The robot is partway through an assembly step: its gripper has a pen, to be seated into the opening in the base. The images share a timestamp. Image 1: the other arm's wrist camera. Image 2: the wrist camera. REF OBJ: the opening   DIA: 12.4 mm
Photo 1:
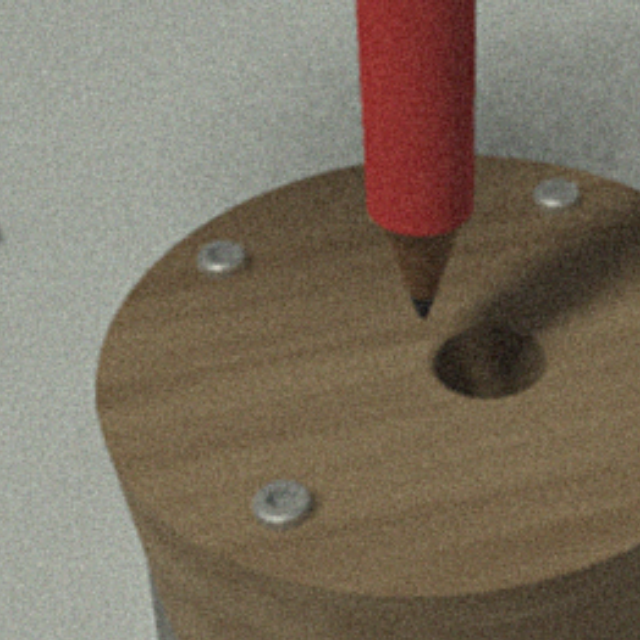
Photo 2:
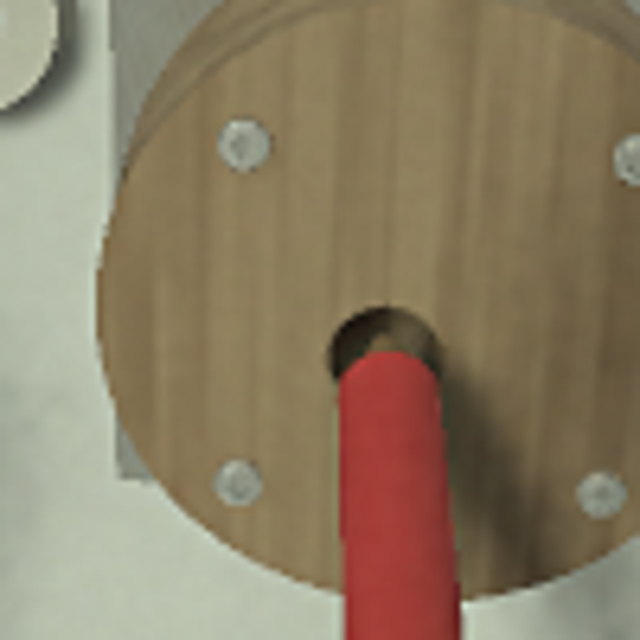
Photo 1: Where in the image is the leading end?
(423, 316)
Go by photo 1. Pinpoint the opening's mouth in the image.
(489, 357)
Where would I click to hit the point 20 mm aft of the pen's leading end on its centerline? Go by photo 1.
(419, 137)
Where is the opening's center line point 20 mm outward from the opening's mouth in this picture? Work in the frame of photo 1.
(482, 197)
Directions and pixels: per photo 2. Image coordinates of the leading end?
(384, 333)
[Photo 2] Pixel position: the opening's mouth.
(384, 360)
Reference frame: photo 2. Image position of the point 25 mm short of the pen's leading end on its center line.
(392, 461)
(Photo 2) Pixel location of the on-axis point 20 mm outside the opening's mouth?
(388, 447)
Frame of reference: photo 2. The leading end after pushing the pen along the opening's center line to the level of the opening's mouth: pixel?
(382, 303)
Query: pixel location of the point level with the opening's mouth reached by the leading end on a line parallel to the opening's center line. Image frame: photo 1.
(428, 373)
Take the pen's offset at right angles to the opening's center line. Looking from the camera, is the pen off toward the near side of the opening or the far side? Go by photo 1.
Near side
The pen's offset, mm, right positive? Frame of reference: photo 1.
-7 mm
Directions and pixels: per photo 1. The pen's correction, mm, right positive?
7 mm
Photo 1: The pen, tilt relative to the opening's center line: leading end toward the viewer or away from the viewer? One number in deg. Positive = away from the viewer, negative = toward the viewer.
-2
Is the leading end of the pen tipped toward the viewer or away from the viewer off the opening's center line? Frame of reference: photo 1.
Toward
